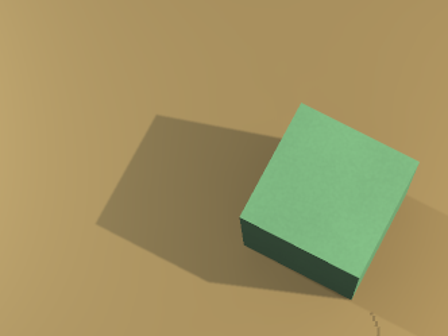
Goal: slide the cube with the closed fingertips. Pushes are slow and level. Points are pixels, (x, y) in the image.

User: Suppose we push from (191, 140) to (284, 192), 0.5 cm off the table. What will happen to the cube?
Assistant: It slides along with almost no turn.
